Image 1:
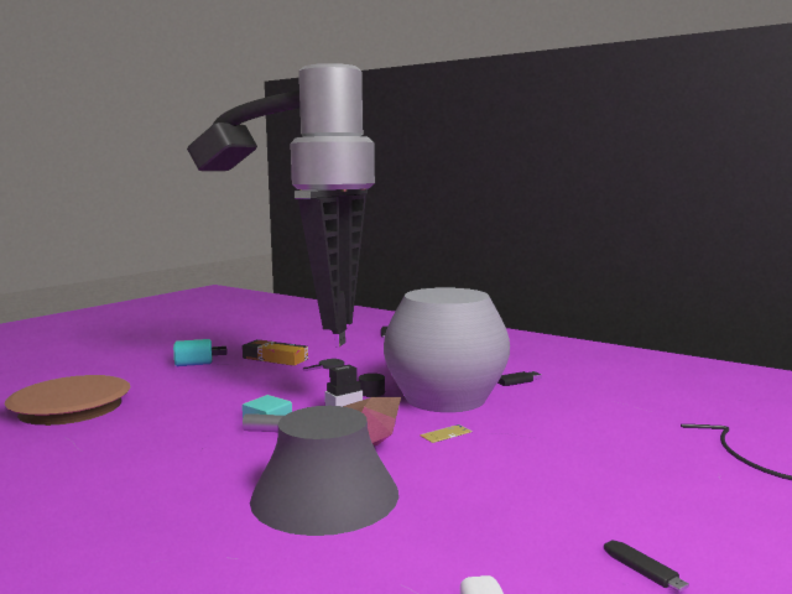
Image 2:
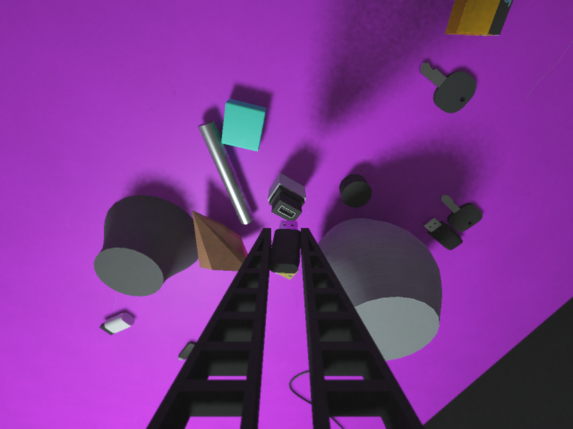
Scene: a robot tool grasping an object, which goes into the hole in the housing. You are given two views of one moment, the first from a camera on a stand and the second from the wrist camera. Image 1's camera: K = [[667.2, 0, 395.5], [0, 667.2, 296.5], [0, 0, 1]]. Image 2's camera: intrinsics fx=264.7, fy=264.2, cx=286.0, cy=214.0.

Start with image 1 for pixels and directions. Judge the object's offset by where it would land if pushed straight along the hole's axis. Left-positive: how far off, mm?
2 mm
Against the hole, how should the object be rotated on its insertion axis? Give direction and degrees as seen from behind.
Clockwise 32°
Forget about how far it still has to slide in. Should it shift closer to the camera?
Yes
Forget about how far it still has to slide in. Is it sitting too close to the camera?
No
